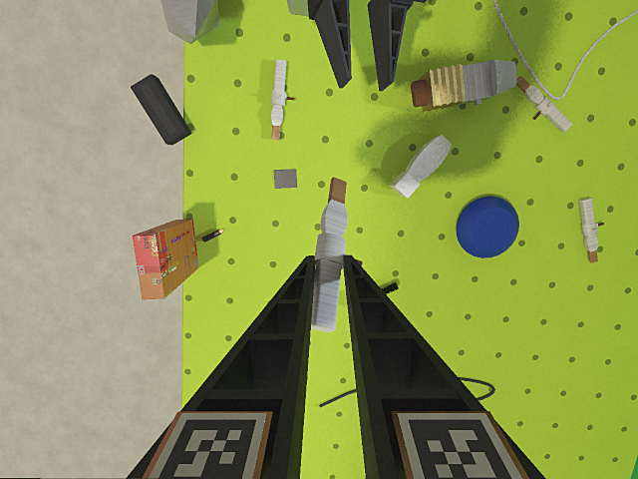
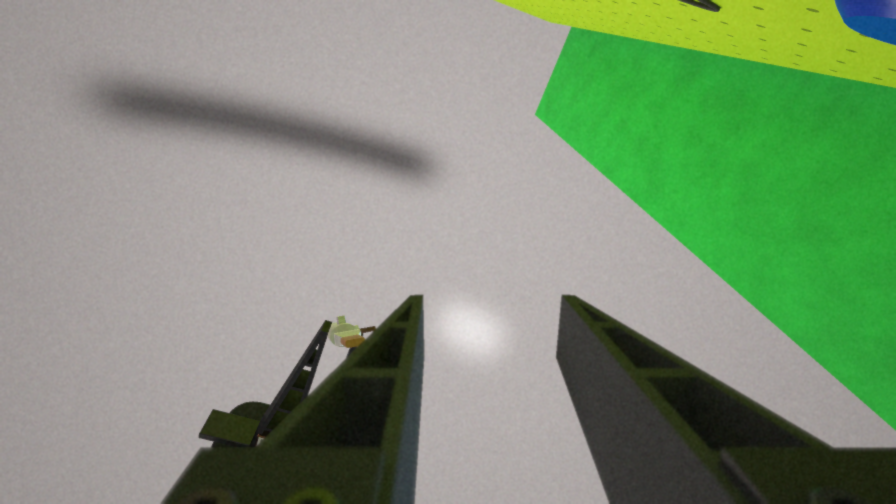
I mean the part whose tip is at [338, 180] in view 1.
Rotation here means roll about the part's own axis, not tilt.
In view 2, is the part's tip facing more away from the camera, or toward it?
toward
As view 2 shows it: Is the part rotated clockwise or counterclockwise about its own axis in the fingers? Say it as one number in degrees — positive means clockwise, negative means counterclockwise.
-26
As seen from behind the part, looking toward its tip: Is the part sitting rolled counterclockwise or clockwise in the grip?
clockwise
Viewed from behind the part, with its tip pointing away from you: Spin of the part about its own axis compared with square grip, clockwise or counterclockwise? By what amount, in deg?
clockwise, 26°
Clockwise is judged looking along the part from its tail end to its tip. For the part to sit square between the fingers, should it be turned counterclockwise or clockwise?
counterclockwise
